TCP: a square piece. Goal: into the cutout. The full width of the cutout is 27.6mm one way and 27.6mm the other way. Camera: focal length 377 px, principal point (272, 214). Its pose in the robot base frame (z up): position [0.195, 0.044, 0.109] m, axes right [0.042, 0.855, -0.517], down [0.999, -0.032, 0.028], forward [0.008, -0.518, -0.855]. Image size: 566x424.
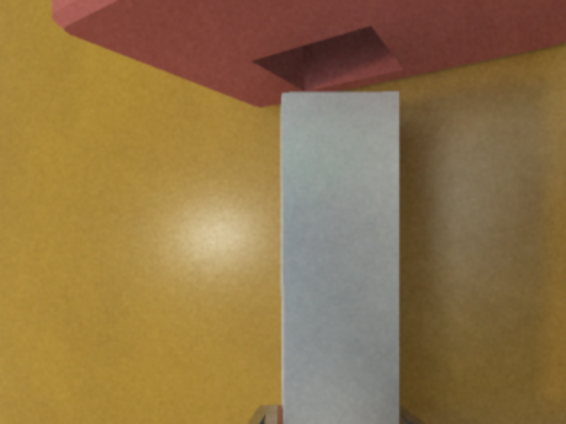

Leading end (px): (331, 107)
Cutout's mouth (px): (331, 65)
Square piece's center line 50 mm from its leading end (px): (332, 315)
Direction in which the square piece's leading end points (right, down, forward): [-0.01, -1.00, -0.03]
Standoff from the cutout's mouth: 0.0100 m
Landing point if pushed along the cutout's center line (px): (329, 65)
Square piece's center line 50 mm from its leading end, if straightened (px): (340, 316)
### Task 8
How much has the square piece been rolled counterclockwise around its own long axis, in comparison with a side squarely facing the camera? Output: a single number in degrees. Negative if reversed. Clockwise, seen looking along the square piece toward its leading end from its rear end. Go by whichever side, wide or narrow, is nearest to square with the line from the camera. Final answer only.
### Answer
-9
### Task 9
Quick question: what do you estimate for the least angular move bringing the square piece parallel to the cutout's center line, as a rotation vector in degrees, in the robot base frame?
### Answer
[0, 0, 2]
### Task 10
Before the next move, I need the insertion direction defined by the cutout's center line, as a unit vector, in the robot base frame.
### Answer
[-1.00, 0.00, 0.00]
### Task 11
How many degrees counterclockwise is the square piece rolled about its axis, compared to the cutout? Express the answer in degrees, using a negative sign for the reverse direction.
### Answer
-31
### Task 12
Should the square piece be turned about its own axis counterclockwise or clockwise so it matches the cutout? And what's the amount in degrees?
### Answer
Counterclockwise, 31°
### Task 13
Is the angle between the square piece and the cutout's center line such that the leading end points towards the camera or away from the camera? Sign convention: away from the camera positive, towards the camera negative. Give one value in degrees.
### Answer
-1
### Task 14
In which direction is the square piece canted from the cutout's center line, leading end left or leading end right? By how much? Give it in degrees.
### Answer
Right, 2°
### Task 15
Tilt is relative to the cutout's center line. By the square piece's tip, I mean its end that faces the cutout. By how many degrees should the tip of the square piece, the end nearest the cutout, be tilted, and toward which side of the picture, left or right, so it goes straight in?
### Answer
2° to the left
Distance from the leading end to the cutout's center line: 0.0003 m
